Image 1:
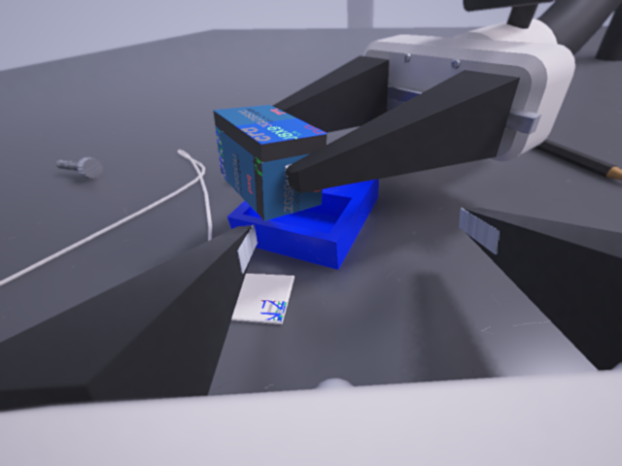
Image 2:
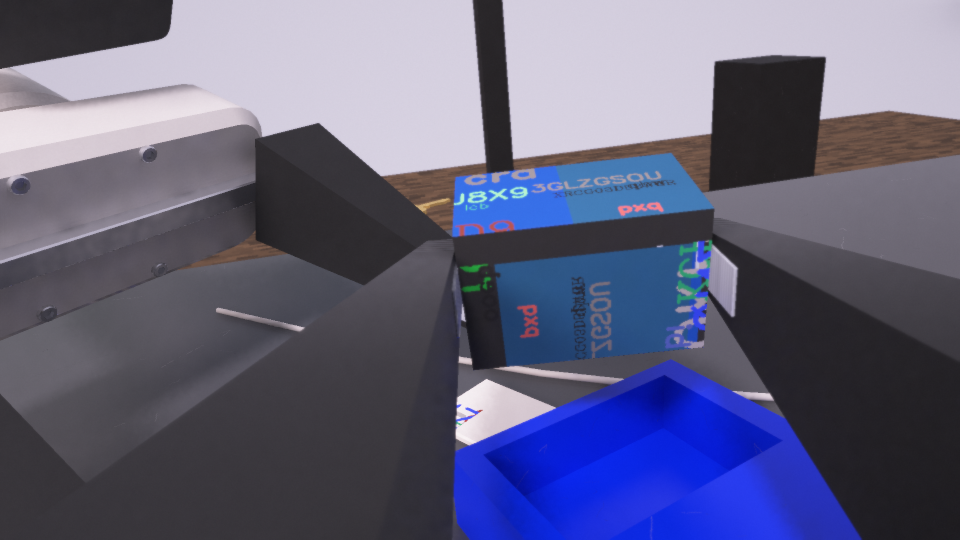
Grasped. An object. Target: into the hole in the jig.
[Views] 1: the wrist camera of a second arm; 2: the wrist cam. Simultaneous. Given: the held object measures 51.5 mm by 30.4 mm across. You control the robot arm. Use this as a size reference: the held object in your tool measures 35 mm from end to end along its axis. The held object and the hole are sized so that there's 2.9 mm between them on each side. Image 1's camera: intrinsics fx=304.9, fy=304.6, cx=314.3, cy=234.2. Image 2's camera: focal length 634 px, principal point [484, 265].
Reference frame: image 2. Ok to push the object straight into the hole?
No. Swing the object's rear end 10 degrees farther from the camera, pivoting on its bottom. Turn it 30 degrees counterclockwise, as seen from its rear end. Shift the object 11.8 mm right and 17.7 mm closer to the camera. Then slide it straight in.
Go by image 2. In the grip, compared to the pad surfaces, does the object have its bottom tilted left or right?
right
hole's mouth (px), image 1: [297, 205]
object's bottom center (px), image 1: [268, 189]
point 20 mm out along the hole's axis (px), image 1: [292, 176]
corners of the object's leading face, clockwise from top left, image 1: [221, 176], [271, 166], [321, 204], [264, 221]
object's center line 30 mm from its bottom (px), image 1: [266, 130]
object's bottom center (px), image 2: [577, 320]
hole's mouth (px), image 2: [630, 447]
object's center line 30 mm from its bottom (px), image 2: [572, 209]
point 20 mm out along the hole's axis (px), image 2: [630, 371]
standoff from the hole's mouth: 23.7 mm
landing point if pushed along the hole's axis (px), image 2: [580, 403]
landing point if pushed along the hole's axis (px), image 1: [276, 225]
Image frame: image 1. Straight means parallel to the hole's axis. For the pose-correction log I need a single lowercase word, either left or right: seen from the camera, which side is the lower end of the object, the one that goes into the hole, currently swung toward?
left
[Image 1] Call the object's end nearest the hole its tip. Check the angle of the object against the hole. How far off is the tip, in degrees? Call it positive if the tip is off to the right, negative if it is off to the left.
-10°
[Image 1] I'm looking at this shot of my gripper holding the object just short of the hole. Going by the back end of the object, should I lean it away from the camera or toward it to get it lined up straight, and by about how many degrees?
Toward the camera, 2°
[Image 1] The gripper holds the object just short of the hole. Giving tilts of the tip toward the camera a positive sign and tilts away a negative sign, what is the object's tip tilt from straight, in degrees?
+2°
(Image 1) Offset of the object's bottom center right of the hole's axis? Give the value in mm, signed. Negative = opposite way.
-14.2
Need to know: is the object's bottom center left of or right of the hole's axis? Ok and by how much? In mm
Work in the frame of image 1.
left, 14.2 mm
